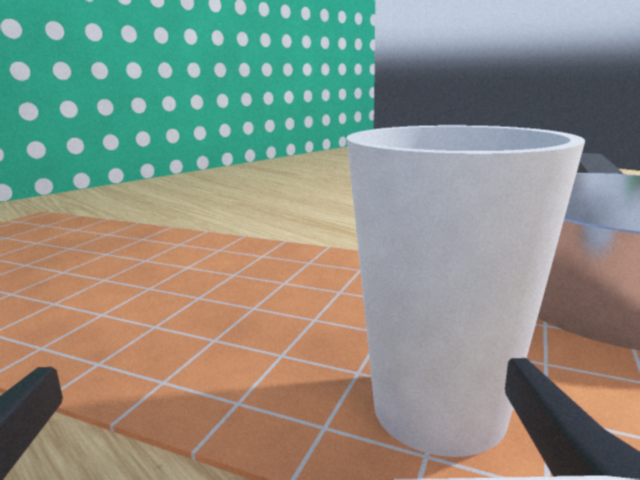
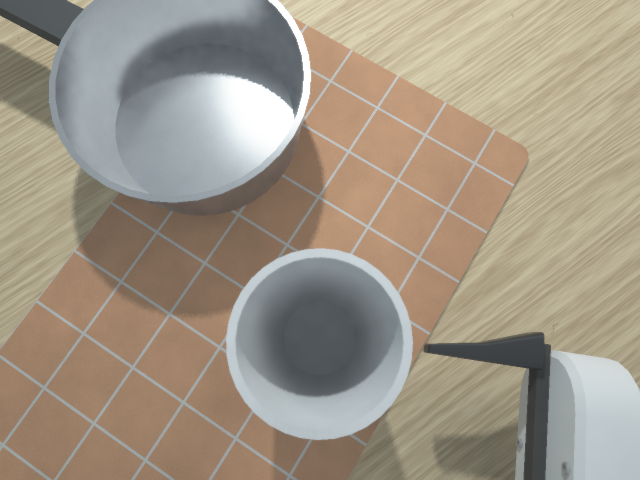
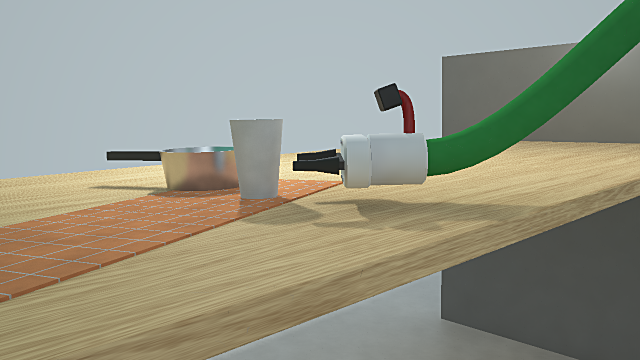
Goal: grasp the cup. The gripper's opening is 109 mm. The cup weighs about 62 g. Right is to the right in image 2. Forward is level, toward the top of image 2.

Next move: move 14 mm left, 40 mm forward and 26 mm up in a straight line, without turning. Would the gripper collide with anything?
No.
